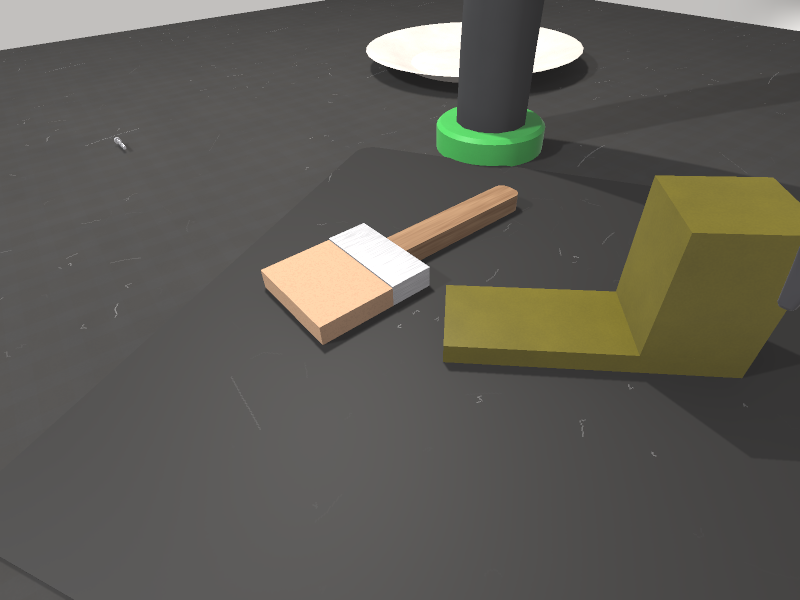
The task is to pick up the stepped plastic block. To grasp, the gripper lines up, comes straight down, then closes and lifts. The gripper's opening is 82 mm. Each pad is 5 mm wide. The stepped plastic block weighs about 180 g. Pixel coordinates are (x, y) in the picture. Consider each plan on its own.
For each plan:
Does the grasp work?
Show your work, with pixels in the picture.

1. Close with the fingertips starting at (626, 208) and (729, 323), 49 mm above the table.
Way in: clear.
The fingers overlap it by 26 mm from their tips.
Width at the pads: 46 mm
Once gripped, the pads press on it about 10° from head-on.
Weight: about 180 g
Center of mass: (660, 290), 2 mm horizontally from the middle of where it's gripped
The pads can hold that.
Answer: Yes.

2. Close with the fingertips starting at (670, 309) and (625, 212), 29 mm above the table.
Way in: a finger hits the stepped plastic block at (717, 218).
Answer: No.

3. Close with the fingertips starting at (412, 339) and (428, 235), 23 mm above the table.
Way in: clear.
Between the pads: nothing. They close 96 mm to the side of it.
Answer: No.

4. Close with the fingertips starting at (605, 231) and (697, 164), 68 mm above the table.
Way in: clear.
The fingers overlap it by 7 mm from their tips.
They meet a corner or a slope.
That's too steep for friction to hold.
Answer: No.

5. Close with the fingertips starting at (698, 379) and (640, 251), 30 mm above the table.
Way in: clear.
The fingers overlap it by 45 mm from their tips.
Width at the pads: 44 mm
Once gripped, the pads press on it head-on.
Weight: about 180 g
Center of mass: (660, 290), 1 mm horizontally from the middle of where it's gripped
The pads can hold that.
Answer: Yes.

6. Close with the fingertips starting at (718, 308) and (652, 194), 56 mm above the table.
Way in: clear.
The fingers overlap it by 19 mm from their tips.
Width at the pads: 44 mm
Once gripped, the pads press on it head-on.
Weight: about 180 g
Center of mass: (660, 290), 1 mm horizontally from the middle of where it's gripped
The pads can hold that.
Answer: Yes.

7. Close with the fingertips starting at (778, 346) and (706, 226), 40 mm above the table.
Way in: clear.
The fingers overlap it by 35 mm from their tips.
Width at the pads: 44 mm
Once gripped, the pads press on it head-on.
Weight: about 180 g
Center of mass: (660, 290), 29 mm horizontally from the middle of where it's gripped
The pads can hold that.
Answer: Yes.

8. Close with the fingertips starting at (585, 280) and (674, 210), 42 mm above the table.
Way in: clear.
The fingers overlap it by 33 mm from their tips.
They meet a corner or a slope.
That's too steep for friction to hold.
Answer: No.
